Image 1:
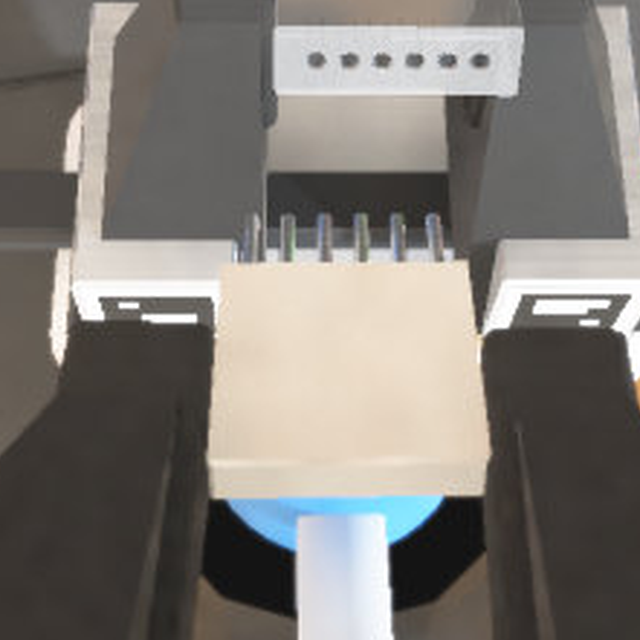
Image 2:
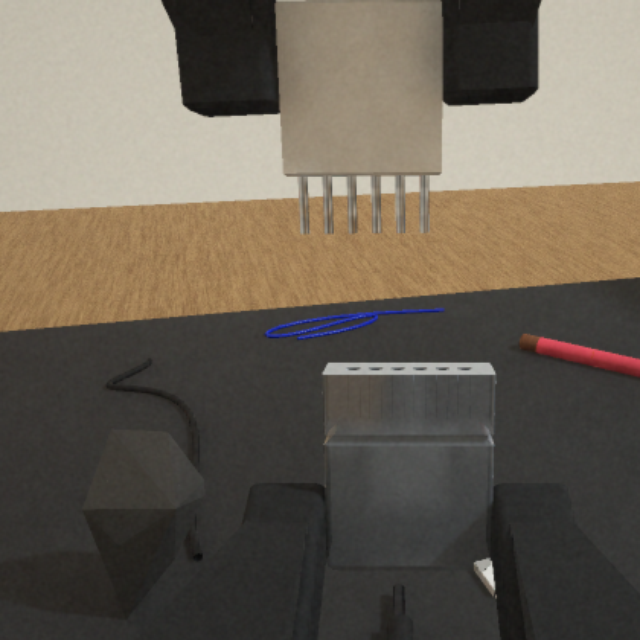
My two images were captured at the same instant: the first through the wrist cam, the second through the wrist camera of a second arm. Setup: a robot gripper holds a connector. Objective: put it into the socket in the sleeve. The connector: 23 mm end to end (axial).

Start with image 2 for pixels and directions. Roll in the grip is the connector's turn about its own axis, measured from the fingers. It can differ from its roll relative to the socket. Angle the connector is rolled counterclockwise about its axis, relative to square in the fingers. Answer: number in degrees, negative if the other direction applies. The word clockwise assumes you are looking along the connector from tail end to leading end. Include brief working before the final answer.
Across its leading end, its midline runs from (301, 233) to (427, 232)
Square in the fingers, that would run from (301, 233) to (427, 232)
So it's rolled about 0°
Answer: 0

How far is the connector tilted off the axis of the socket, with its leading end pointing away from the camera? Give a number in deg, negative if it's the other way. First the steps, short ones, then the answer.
If it were straight, the connector would be seen about 88° from end-on
It's seen about 87° from end-on
Its tail end leans 88 - 87 = 1° closer to the camera, so its leading end points farther from the camera
Answer: 1

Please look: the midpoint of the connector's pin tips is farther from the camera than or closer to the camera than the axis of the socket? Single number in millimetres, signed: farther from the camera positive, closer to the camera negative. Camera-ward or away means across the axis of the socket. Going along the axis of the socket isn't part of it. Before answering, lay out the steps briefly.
Image 2: leading end at (364, 233), socket at (409, 368)
Image 1: leading end at (342, 218), socket at (398, 61)
Let g be the gap along the axis, d the offset away from image 2's camera, and s the offset to the right in image 2
s ≈ -4.8 mm
In image 2 it looks 14.4 mm out along the axis: 0.98 g + 0.21 d + 0.01 s = 14.4
In image 1 it looks 10.6 mm out along the axis: 0.57 g - 0.82 d + 0.09 s = 10.6
Solving: g = 15.3 mm, d = -2.8 mm
Answer: -2.8

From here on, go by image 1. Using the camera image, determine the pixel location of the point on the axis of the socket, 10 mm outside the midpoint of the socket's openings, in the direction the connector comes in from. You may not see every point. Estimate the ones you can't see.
(406, 140)

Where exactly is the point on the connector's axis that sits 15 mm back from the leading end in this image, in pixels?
(346, 382)

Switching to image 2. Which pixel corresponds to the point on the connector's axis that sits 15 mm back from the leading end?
(361, 83)

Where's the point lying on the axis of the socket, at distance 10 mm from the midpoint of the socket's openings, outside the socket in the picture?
(409, 280)

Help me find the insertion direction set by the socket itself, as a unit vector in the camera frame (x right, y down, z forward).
[0.00, 0.98, 0.20]

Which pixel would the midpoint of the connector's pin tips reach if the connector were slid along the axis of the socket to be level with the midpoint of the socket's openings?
(366, 374)

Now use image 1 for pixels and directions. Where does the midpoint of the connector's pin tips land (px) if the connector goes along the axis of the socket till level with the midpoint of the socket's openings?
(336, 91)
